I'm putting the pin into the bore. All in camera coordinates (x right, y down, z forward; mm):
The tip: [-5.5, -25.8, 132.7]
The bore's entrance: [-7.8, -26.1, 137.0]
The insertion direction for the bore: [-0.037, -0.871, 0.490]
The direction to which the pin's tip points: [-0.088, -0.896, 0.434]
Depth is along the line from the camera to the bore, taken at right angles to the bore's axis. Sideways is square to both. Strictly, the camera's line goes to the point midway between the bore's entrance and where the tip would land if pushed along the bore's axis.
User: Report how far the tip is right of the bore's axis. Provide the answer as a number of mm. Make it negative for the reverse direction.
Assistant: 2

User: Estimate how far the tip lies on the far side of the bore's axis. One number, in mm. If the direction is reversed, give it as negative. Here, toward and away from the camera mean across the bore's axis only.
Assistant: -4

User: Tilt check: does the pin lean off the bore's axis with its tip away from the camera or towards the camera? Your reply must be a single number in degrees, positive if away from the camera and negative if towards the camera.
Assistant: -3

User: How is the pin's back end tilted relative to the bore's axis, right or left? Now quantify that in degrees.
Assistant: right, 3°
